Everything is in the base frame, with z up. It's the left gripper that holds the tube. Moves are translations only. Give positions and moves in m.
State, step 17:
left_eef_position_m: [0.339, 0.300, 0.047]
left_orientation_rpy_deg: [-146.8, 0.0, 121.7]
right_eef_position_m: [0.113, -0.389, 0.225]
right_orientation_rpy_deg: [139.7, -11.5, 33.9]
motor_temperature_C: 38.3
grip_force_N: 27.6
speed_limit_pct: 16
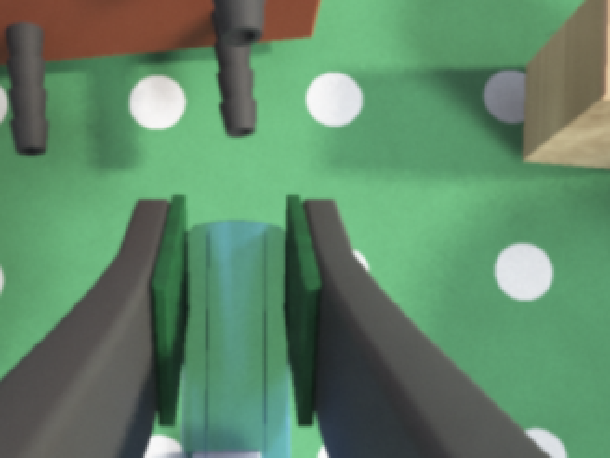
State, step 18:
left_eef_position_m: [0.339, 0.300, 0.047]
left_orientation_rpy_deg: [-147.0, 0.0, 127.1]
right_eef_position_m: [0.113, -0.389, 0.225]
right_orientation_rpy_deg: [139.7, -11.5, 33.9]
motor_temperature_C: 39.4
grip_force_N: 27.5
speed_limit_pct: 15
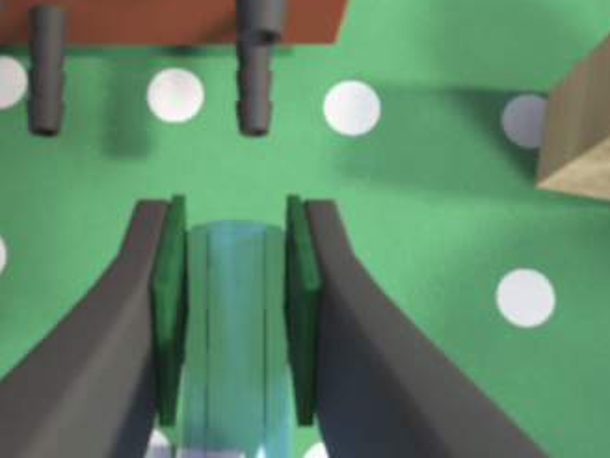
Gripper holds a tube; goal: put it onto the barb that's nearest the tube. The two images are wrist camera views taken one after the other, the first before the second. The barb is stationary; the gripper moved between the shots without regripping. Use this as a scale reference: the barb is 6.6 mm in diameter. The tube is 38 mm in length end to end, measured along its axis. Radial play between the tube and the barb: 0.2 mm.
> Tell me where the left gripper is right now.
[0.339, 0.300, 0.047]
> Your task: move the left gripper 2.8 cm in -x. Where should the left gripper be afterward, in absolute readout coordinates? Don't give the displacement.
[0.311, 0.300, 0.047]
